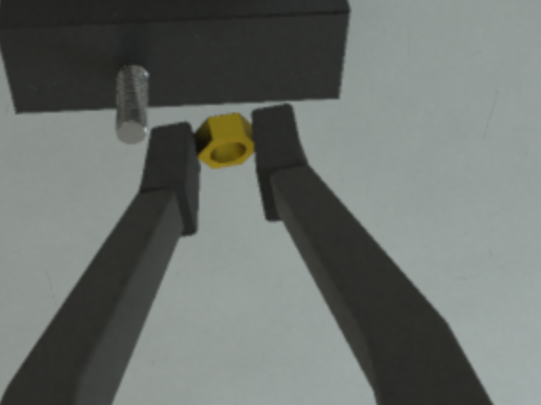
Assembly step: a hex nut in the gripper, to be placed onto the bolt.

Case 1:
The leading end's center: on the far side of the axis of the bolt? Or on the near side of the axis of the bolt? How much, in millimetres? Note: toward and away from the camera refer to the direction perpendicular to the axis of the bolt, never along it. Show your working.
Leading end at (222, 129), bolt at (131, 133)
Gap along the axis ≈ 3.5 mm
Pushed straight on, it lands at (221, 119)
Its miss has a component of 11.7 px to the near side
Scale that way ≈ 3.0 px/mm
Offset = 11.7 / 3.0 = 3.9 mm
Final answer: near side, 3.9 mm
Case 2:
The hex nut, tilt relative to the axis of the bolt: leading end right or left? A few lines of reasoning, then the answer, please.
Leading end at (222, 129)
10 mm back along its center line: (231, 164)
If it were straight, that would be at (225, 158)
The difference has a component of 6.3 px right
At about 4.33 px/mm, that's 6.3 / 4.33 = 1.5 mm
Its rear end leans asin(1.5 / 10) = 9° that way, so its leading end points left
Final answer: left
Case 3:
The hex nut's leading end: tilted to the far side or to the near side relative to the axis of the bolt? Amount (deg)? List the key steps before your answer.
Leading end at (222, 129)
10 mm back along its center line: (231, 164)
If it were straight, that would be at (225, 158)
The difference has a component of 6.5 px to the far side
At about 3.03 px/mm, that's 6.5 / 3.03 = 2.1 mm
Its rear end leans asin(2.1 / 10) = 12° that way, so its leading end points to the near side
Final answer: near side, 12 degrees
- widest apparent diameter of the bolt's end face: 32 px
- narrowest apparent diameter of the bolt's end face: 23 px
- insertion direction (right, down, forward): [-0.05, -0.69, 0.72]
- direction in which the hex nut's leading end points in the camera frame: [-0.19, -0.82, 0.54]
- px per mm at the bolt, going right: 4.1
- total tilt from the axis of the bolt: 15 degrees
